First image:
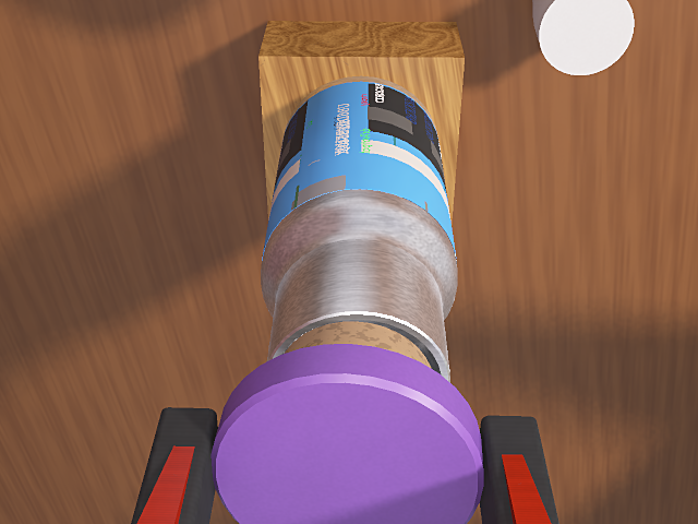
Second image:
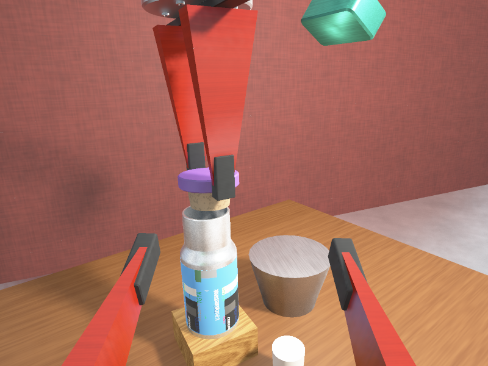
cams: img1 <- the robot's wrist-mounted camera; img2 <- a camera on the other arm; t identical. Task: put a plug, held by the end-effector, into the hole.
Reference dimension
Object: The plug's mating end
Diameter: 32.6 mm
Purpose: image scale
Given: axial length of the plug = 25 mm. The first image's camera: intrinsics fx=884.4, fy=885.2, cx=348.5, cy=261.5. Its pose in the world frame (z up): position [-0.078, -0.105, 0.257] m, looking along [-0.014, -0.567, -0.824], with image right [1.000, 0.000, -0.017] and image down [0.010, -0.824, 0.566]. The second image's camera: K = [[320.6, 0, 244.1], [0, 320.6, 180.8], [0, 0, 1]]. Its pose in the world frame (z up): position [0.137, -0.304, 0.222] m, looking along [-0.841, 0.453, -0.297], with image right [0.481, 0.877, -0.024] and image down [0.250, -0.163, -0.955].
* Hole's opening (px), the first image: (357, 386)
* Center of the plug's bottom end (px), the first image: (355, 384)
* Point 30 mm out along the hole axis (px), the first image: (355, 508)
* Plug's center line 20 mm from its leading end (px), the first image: (347, 462)
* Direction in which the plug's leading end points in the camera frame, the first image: [0.07, -0.54, 0.84]
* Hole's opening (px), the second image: (205, 210)
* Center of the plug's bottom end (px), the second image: (210, 204)
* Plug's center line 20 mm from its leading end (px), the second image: (208, 179)
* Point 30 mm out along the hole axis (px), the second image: (203, 173)
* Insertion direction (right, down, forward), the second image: [0.02, 0.95, 0.30]
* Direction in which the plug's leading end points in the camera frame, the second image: [0.03, 0.97, 0.24]
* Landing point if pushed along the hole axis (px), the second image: (210, 209)
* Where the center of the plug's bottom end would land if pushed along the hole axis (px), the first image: (355, 370)
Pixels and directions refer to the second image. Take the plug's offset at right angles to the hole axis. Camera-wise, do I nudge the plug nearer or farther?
nearer
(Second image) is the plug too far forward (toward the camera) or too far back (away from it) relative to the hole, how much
too far back, 2 mm
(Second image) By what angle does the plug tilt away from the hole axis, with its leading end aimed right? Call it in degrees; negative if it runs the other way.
0
